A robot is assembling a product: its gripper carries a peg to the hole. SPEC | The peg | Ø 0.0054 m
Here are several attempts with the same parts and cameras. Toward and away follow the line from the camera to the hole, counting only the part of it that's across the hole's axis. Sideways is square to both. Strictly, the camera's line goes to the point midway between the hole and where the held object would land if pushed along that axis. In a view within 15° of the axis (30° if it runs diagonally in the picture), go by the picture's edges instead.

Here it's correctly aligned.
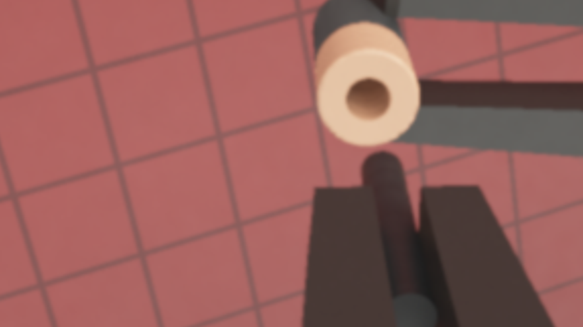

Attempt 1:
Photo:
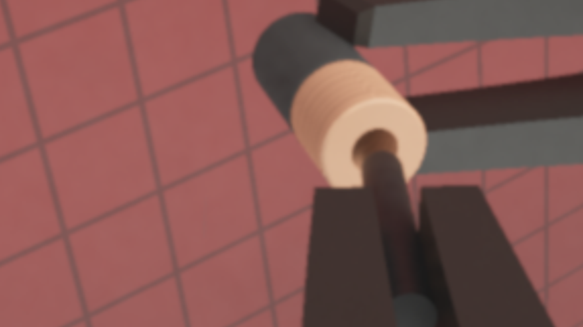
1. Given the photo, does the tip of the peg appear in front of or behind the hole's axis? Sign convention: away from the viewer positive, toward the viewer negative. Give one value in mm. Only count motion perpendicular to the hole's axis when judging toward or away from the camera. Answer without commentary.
-2
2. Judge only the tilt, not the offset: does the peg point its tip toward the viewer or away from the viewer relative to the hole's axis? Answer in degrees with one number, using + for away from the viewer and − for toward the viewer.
+14
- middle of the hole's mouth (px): (375, 151)
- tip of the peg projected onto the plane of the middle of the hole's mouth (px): (360, 144)
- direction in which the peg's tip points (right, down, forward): [-0.05, -0.39, 0.92]

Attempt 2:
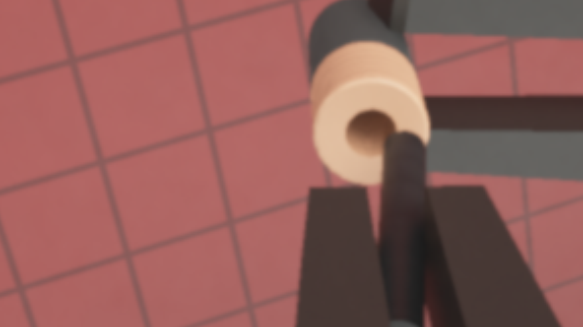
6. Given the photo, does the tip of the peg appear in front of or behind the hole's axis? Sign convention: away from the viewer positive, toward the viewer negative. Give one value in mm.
+1
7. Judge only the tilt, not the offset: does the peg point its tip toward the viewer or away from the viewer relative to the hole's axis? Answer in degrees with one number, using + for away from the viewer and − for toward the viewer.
-6
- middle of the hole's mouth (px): (371, 133)
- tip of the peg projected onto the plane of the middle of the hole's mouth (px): (401, 136)
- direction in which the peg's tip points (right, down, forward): [0.06, -0.53, 0.85]
